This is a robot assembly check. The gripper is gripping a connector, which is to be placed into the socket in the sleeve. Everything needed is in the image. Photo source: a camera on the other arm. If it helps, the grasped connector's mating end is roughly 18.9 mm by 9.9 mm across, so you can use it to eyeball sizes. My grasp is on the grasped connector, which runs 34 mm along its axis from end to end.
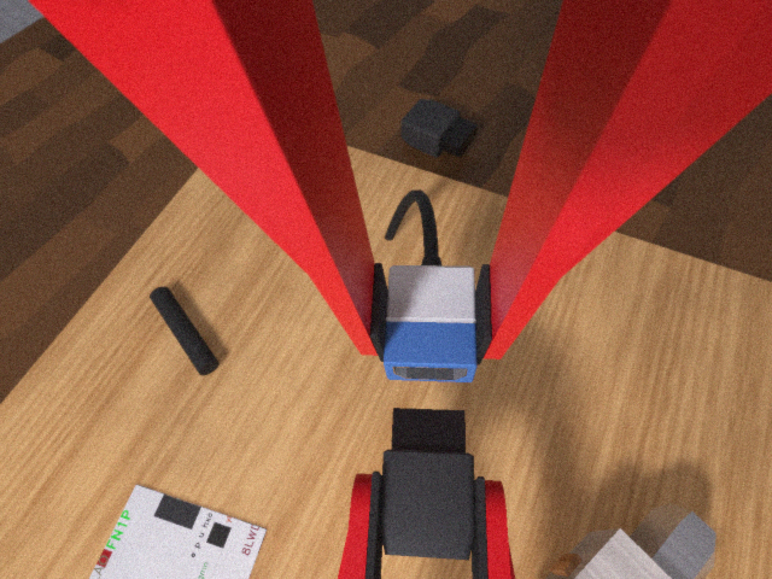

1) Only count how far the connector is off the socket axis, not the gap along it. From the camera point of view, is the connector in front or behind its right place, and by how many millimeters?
Behind, 3.7 mm
